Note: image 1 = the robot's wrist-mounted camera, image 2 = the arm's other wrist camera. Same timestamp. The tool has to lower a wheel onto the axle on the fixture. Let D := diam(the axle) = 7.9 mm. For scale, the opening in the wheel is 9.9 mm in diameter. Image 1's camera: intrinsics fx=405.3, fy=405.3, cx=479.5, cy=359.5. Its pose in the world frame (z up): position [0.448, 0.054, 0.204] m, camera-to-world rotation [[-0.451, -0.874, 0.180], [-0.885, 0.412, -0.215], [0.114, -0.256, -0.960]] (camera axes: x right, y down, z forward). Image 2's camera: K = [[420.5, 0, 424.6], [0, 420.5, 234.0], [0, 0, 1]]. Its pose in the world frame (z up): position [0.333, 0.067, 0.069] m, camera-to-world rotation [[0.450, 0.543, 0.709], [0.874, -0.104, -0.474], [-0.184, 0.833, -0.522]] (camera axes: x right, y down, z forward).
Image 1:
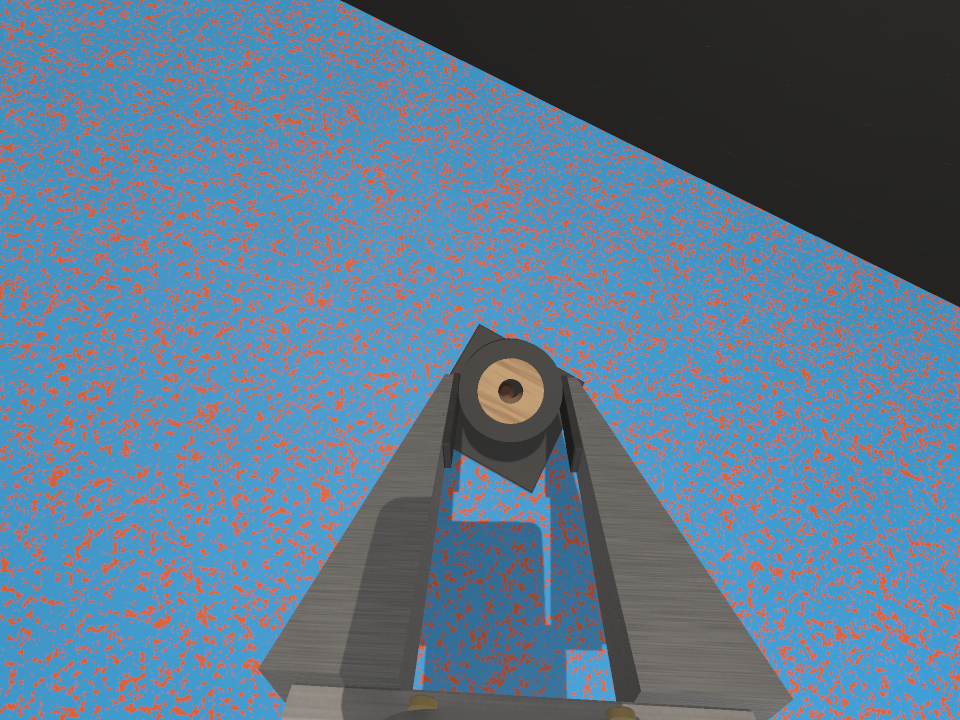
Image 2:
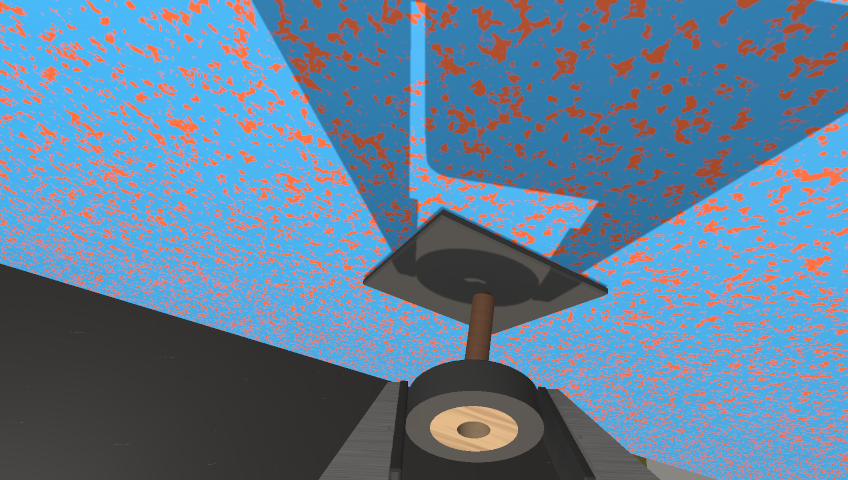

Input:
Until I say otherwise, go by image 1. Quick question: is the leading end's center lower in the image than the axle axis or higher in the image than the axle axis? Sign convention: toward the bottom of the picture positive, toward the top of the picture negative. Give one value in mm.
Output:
0
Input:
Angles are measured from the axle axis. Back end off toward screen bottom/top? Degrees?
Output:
Toward screen bottom, 20°
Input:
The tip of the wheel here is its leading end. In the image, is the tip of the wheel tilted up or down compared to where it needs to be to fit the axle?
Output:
up
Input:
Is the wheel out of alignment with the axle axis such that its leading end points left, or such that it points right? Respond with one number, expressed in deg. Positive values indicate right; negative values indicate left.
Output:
7
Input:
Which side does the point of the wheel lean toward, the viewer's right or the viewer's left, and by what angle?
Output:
The viewer's right, 7°
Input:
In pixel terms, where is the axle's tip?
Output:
(506, 390)
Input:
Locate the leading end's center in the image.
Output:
(509, 387)
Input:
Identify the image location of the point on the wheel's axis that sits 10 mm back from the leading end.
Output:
(510, 391)
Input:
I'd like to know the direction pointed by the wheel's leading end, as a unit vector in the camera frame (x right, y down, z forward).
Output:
[0.01, -0.10, 1.00]
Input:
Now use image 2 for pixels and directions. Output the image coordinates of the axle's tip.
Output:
(474, 374)
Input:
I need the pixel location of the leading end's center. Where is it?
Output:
(472, 397)
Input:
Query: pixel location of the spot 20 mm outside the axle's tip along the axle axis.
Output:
(466, 440)
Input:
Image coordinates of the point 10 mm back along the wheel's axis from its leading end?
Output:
(473, 428)
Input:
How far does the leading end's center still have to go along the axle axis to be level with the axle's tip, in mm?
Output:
7 mm
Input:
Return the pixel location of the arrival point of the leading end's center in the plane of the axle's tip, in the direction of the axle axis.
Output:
(475, 374)
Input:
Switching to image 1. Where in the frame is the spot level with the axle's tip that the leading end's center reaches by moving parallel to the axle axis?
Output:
(505, 390)
